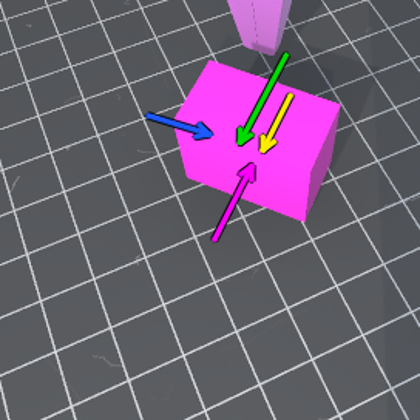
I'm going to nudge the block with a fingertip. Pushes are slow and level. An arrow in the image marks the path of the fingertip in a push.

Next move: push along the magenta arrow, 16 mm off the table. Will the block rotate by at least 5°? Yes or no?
No
